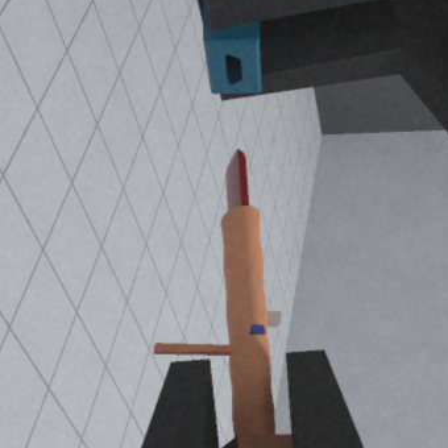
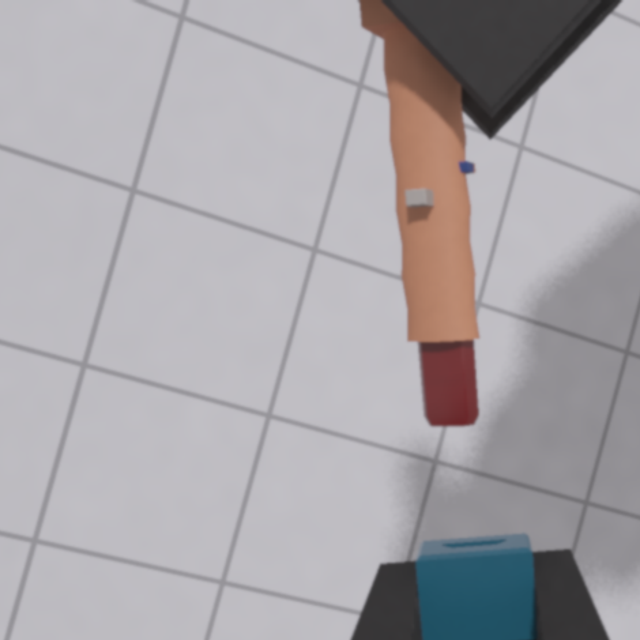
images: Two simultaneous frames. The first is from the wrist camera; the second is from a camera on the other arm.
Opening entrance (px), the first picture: (233, 70)
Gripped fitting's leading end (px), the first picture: (236, 158)
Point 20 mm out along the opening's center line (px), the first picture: (237, 217)
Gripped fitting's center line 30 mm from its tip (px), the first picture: (252, 403)
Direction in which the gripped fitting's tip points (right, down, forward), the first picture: [-0.09, -0.93, 0.36]
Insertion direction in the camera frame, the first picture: [-0.06, -0.93, 0.35]
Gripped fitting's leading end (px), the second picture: (449, 425)
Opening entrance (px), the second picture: (474, 543)
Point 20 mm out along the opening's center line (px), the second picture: (457, 334)
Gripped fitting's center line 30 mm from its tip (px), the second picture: (423, 83)
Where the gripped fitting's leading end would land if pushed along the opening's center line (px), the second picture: (459, 544)
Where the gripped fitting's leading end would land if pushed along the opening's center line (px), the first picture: (233, 76)

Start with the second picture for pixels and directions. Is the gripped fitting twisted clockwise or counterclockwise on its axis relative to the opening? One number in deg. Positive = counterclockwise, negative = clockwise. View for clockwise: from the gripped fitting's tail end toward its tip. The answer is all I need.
-19.4

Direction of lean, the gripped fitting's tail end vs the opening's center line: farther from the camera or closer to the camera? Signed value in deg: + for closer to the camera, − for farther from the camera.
2.0

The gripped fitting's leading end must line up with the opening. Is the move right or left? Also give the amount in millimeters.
Right, 1.4 mm

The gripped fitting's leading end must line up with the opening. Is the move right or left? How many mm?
Right, 1.4 mm
